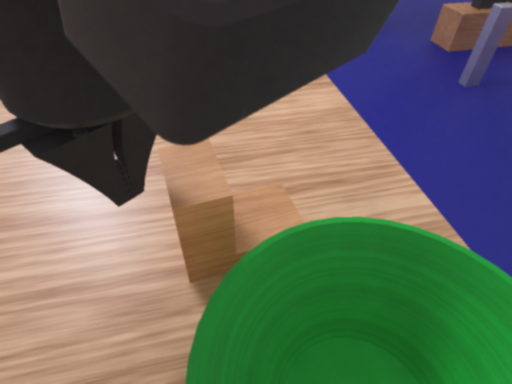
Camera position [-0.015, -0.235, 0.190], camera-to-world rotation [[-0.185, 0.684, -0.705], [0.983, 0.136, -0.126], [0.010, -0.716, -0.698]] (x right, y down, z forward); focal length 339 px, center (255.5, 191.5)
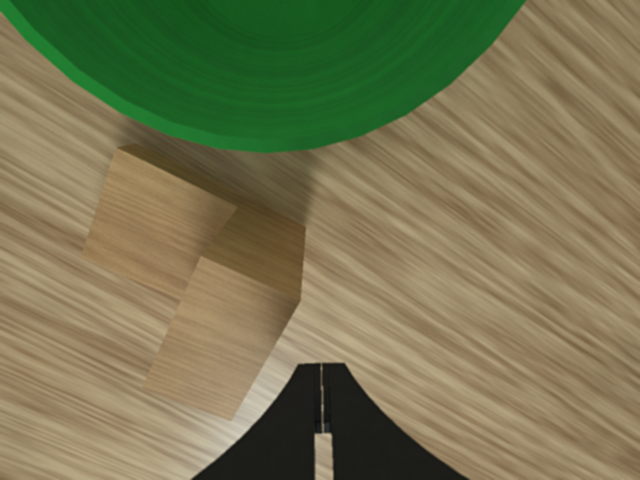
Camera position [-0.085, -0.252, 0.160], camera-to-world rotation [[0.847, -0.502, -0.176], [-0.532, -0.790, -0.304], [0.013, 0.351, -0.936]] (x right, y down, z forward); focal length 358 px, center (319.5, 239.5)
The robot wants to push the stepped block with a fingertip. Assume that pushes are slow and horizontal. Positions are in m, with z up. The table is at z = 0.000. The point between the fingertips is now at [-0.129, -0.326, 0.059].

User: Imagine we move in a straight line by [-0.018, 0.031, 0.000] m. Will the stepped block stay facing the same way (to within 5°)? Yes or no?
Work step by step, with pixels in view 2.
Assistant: The push goes from [321, 367] to [226, 329].
In view 2, it goes mostly left.
The center of mass is at [216, 271]. Projected to the push's height, it's at [191, 314].
The push's line passes through the center of mass.
Pushing left, through the center of mass, slides it with almost no turn.
Answer: Yes

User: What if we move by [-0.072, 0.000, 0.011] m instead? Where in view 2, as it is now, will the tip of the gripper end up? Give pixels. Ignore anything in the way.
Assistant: [150, 477]
